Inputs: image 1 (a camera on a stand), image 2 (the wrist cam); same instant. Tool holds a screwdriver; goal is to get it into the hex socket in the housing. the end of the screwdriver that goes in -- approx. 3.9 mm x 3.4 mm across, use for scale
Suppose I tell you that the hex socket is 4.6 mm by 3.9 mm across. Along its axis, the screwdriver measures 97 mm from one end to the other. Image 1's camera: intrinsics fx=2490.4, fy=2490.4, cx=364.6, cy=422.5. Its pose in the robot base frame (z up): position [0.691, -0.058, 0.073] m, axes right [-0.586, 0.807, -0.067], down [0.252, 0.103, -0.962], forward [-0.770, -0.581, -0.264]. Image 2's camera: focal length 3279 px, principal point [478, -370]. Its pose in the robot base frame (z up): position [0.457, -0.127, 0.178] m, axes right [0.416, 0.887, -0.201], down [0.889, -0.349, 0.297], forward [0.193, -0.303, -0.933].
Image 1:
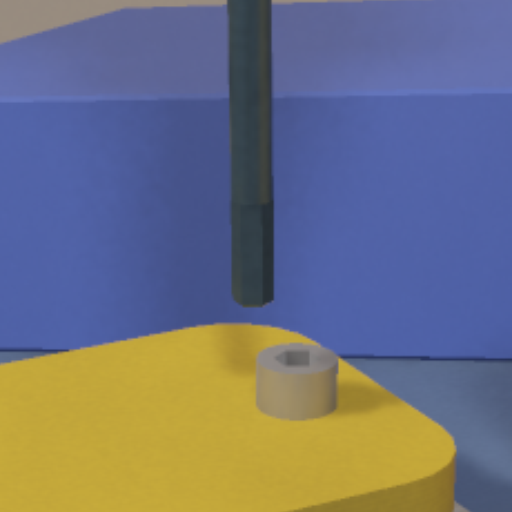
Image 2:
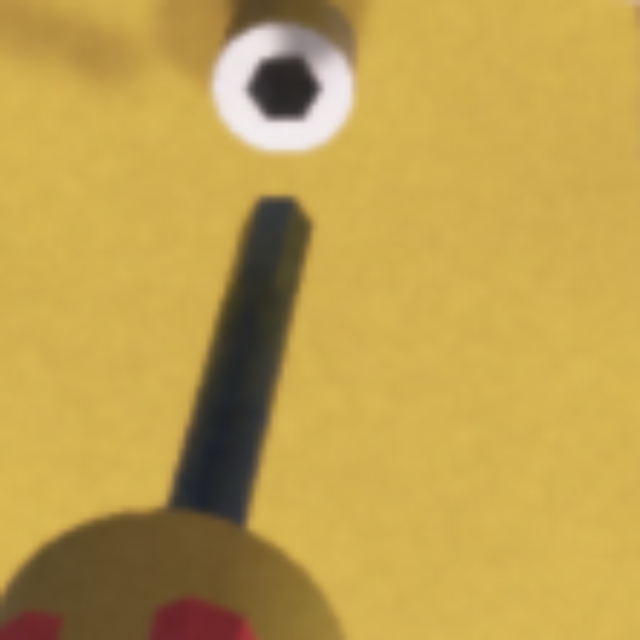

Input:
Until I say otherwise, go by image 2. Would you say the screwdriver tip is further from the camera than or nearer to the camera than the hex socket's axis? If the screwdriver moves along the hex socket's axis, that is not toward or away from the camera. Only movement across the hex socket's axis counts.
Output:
Further
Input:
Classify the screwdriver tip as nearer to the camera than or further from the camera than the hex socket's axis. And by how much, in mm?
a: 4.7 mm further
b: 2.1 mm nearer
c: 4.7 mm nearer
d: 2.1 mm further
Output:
a
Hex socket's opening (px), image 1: [297, 358]
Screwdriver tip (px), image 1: [253, 301]
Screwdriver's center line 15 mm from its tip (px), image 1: [251, 145]
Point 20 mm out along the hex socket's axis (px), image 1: [299, 156]
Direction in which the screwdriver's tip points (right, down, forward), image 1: [-0.01, 0.92, 0.38]
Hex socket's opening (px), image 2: [283, 88]
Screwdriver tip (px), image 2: [278, 222]
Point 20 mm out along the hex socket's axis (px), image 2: [249, 260]
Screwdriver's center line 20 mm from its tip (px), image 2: [230, 416]
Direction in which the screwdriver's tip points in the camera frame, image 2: [0.06, -0.30, 0.95]
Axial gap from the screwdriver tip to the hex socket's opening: 6.7 mm
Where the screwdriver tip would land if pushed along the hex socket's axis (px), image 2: [288, 166]
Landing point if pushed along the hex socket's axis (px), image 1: [253, 367]
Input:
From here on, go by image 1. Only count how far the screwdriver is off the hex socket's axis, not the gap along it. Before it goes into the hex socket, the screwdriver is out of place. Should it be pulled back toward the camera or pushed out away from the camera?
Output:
Pushed out
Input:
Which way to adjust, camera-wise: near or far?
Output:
Far.
